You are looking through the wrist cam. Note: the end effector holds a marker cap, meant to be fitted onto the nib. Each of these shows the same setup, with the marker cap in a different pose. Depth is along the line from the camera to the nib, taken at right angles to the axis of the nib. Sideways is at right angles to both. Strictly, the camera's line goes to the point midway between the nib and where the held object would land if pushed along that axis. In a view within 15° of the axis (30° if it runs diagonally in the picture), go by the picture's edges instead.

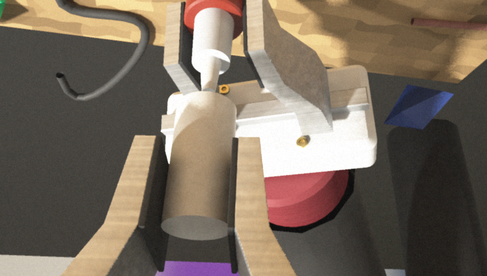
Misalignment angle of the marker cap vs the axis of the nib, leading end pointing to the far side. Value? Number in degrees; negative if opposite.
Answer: 0

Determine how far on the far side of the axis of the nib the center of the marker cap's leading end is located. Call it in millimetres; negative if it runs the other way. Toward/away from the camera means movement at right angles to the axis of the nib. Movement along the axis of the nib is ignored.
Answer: 0.0

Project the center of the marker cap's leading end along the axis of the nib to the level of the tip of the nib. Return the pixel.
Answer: x=208, y=92

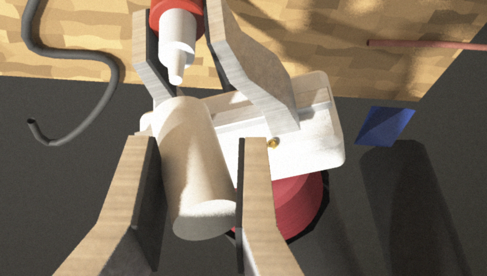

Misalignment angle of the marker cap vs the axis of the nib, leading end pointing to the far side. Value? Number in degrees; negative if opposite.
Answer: 4

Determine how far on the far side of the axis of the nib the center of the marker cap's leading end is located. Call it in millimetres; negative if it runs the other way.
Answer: 0.8

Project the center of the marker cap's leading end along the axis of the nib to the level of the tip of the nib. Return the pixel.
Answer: x=181, y=82

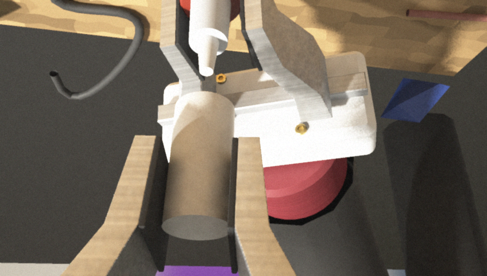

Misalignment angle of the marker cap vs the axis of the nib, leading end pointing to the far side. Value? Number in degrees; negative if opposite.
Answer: 0

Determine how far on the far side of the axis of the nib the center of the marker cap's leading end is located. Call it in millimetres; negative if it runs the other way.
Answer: 5.1

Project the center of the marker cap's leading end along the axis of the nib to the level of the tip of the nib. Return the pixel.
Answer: x=206, y=83

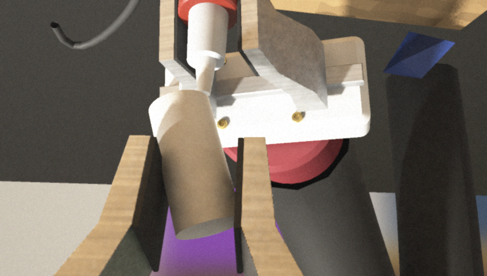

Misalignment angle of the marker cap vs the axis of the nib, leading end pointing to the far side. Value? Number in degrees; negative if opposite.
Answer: 4

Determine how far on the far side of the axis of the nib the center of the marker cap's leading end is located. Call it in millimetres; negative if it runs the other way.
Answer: -5.6

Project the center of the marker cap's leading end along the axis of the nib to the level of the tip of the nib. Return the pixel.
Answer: x=181, y=82

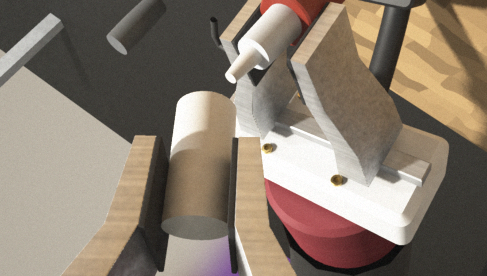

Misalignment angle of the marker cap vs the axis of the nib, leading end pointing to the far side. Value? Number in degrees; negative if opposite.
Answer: 19

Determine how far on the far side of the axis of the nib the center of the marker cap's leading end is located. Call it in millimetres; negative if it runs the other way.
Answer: 1.3

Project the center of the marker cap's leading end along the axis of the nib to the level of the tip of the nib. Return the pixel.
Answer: x=231, y=82

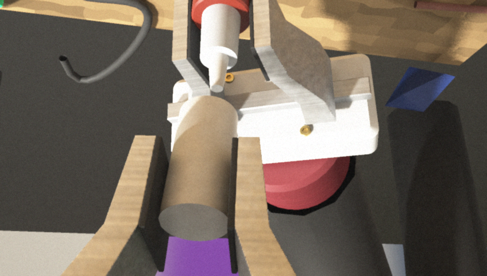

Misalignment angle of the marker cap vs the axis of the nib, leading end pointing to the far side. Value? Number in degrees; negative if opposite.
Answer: 13

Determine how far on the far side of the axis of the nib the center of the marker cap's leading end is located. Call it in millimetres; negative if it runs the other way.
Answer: 0.2

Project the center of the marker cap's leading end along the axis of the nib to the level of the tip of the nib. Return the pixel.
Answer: x=211, y=88

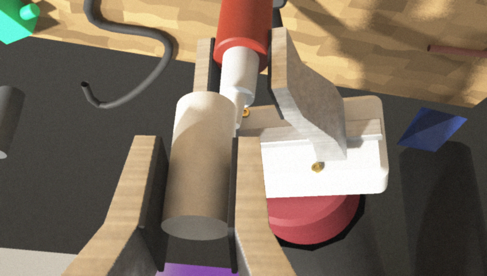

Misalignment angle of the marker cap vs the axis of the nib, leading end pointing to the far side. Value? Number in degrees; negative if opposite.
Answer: 0

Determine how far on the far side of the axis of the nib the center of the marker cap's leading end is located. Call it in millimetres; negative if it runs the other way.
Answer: -12.7

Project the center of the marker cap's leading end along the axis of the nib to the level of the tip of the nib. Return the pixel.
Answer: x=208, y=96

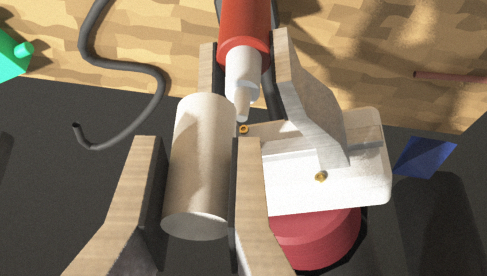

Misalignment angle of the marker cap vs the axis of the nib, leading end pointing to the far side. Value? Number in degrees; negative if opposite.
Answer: -5

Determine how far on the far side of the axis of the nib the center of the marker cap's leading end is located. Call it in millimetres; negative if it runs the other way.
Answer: -9.5

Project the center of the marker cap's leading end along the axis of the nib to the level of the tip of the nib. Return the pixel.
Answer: x=209, y=92
